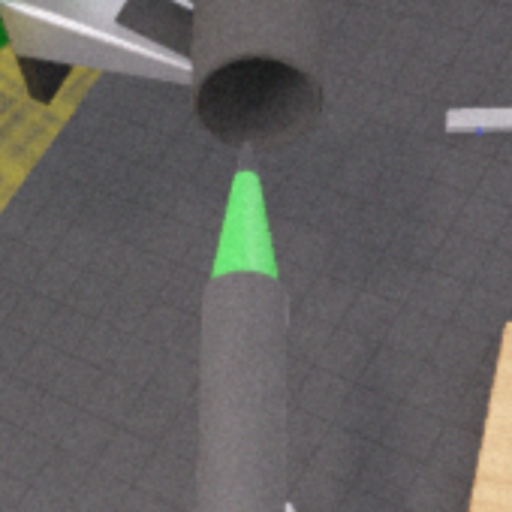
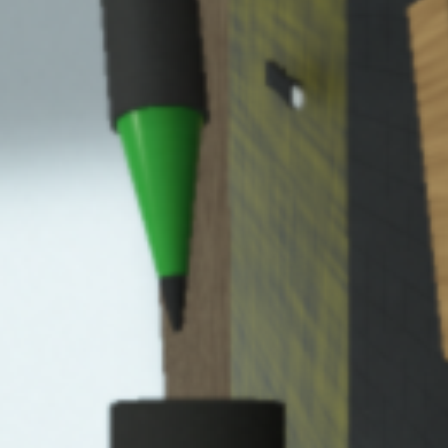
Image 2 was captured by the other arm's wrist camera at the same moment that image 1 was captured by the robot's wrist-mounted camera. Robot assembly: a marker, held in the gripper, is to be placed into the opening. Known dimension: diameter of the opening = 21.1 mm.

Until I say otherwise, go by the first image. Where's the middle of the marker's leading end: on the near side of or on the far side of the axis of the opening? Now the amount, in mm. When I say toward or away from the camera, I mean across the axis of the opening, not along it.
near side, 3 mm
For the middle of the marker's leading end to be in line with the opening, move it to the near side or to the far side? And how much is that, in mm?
far side, 3 mm
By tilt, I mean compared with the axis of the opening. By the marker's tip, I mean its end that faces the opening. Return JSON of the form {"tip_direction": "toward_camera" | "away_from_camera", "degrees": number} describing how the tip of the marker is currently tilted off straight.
{"tip_direction": "away_from_camera", "degrees": 5}
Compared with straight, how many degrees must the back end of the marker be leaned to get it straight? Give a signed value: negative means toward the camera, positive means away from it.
+5°
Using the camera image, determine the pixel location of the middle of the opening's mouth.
(256, 106)
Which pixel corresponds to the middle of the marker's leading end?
(247, 144)
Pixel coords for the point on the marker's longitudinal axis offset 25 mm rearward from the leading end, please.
(245, 273)
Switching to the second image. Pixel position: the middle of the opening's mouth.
(197, 402)
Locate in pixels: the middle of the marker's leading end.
(177, 331)
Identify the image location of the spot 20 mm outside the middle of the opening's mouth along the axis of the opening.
(198, 255)
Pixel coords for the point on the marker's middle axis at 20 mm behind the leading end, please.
(165, 186)
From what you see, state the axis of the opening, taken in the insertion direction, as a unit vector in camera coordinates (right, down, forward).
[0.00, 0.99, -0.15]
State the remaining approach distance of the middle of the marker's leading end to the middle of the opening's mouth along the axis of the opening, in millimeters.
9 mm
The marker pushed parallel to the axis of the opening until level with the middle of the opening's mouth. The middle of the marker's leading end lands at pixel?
(177, 401)
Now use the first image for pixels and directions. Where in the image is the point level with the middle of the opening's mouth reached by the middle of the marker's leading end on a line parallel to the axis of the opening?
(247, 94)
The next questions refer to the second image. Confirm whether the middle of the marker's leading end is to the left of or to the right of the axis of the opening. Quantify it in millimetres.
left, 3 mm
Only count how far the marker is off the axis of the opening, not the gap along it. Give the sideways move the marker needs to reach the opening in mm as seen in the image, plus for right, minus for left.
+3 mm
